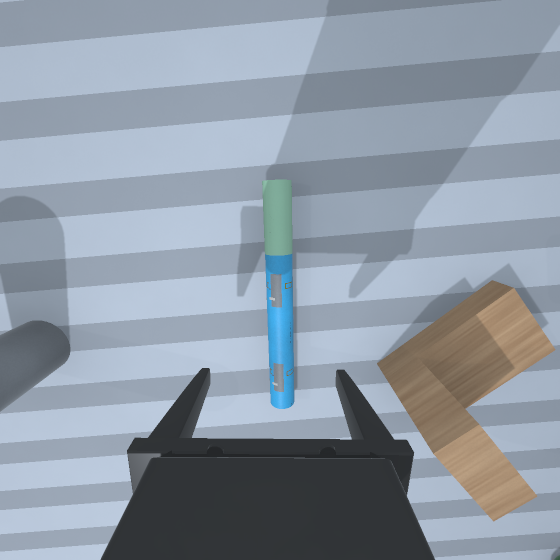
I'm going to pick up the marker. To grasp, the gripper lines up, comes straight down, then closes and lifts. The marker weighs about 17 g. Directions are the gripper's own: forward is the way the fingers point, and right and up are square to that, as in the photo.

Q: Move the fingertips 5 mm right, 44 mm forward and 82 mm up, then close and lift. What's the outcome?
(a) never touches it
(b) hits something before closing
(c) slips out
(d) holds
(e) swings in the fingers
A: d

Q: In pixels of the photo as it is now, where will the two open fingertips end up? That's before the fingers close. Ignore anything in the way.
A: (231, 204) and (339, 206)
